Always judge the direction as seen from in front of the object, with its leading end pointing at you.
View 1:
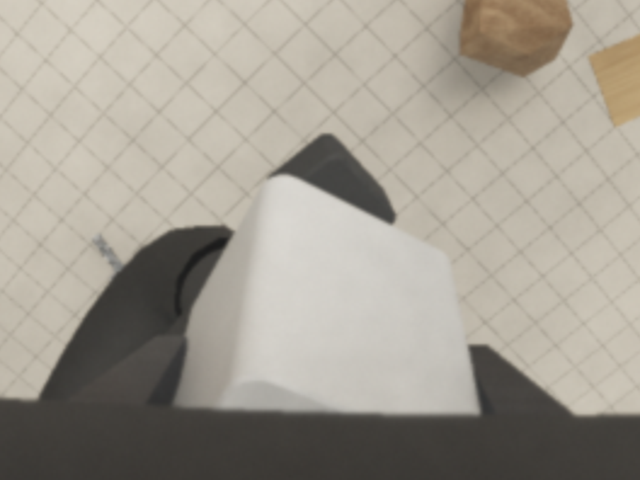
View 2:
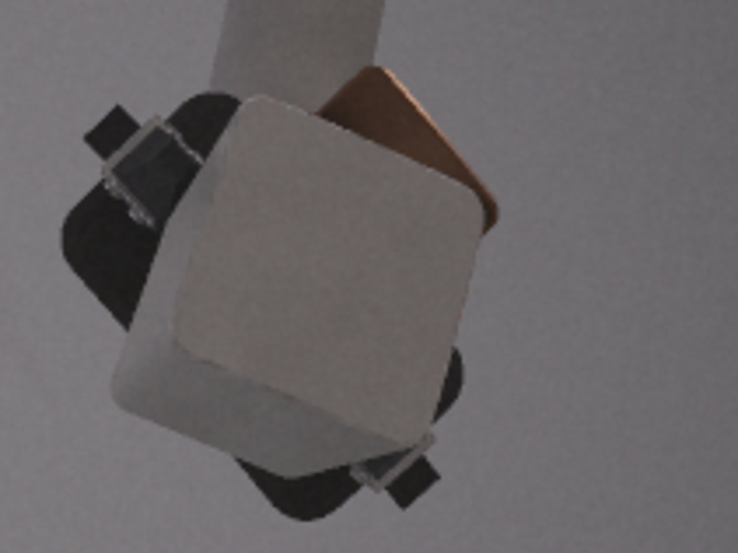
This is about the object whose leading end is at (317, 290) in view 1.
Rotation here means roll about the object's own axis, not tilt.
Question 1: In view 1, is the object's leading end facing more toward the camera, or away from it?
away
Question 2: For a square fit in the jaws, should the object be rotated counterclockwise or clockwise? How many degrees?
28 degrees clockwise
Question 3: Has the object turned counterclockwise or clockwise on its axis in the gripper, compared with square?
counterclockwise
